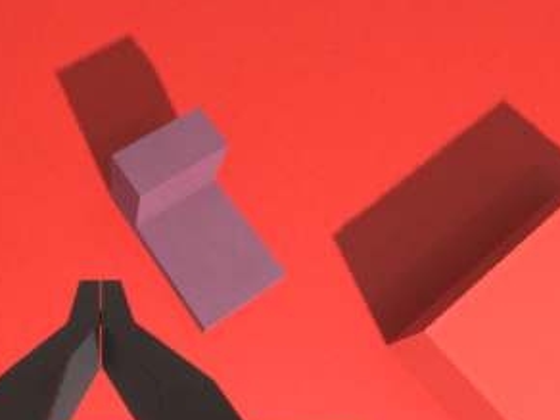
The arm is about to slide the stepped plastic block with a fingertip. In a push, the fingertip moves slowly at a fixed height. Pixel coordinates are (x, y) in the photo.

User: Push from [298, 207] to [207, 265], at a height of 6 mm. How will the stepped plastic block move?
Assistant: It slides, and turns clockwise by about 40° (seen from above).
